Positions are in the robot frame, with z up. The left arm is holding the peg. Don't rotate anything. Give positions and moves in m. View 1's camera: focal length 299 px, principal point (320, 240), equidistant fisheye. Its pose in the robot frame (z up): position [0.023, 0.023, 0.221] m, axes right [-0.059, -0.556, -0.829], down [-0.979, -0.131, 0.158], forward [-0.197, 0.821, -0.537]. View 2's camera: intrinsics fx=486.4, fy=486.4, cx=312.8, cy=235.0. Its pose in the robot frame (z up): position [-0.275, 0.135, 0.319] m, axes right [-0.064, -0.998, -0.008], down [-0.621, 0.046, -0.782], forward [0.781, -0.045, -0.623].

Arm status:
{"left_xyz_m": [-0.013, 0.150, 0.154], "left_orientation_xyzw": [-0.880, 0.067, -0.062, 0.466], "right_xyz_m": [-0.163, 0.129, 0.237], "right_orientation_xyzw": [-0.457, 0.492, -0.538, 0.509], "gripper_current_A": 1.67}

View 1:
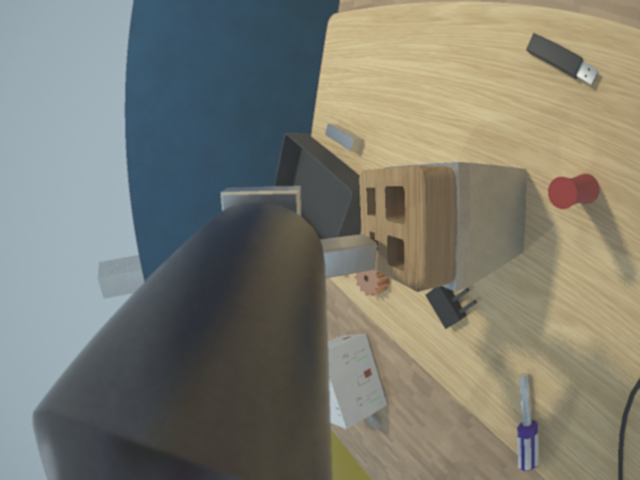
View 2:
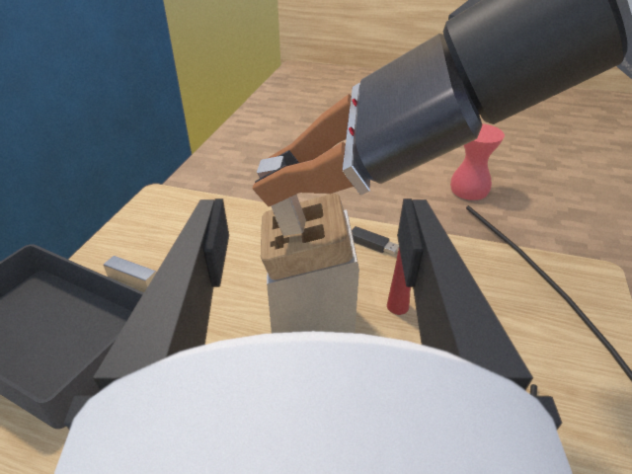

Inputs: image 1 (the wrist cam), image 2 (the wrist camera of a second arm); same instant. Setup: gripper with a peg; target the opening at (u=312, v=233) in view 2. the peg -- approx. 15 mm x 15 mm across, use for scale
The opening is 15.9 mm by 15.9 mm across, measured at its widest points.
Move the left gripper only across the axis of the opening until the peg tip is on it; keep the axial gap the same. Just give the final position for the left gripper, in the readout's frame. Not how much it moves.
[-0.013, 0.140, 0.157]

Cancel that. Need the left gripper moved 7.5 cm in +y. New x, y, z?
[-0.013, 0.225, 0.154]
